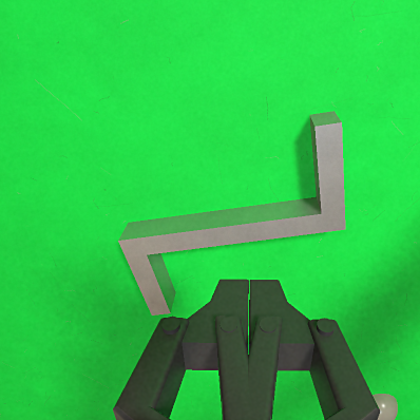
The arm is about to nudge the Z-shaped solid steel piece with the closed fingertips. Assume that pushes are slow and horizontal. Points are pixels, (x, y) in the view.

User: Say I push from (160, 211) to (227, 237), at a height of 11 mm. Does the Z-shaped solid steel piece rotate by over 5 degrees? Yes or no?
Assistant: Yes
